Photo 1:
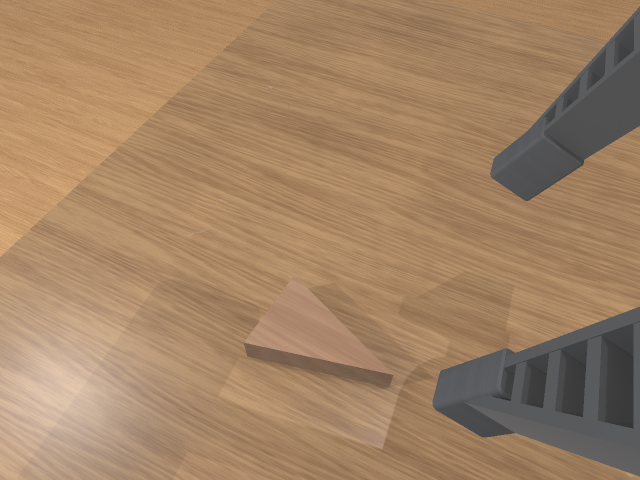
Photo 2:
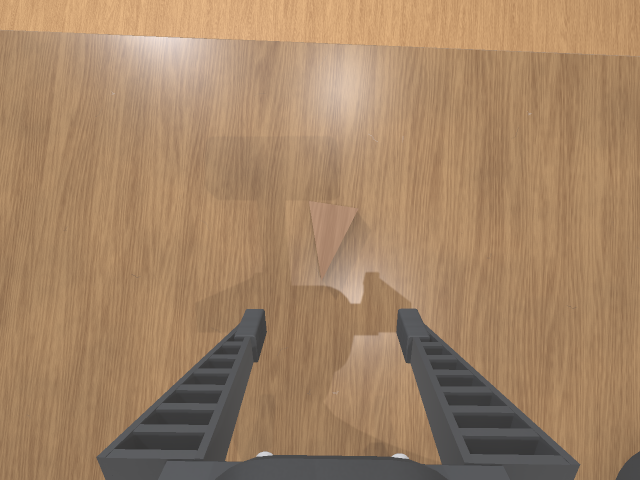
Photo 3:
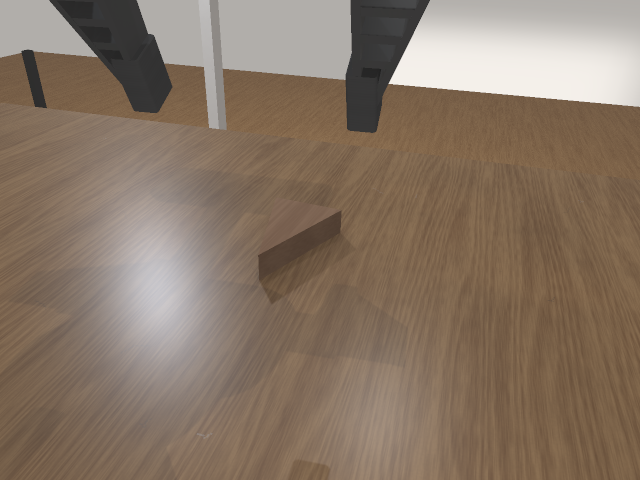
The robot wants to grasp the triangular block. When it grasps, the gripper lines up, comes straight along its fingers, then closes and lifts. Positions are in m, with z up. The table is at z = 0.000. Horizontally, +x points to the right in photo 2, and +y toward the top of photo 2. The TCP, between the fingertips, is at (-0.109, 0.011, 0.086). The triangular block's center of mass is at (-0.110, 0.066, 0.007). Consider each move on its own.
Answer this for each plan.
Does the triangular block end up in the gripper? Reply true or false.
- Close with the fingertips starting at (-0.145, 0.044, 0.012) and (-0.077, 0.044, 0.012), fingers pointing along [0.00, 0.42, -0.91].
false
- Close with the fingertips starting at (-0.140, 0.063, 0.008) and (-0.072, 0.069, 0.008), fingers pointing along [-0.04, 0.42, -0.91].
true
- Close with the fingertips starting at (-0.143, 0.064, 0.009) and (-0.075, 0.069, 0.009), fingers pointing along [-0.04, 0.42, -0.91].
true
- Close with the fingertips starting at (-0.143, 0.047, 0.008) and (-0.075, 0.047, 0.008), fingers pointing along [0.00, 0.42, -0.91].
true
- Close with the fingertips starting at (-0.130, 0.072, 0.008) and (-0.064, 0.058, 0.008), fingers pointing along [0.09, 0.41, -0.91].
true
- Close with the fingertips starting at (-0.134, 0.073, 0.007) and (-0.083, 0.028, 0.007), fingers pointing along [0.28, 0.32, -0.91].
true
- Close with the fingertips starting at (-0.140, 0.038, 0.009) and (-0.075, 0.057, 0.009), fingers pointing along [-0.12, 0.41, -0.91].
true
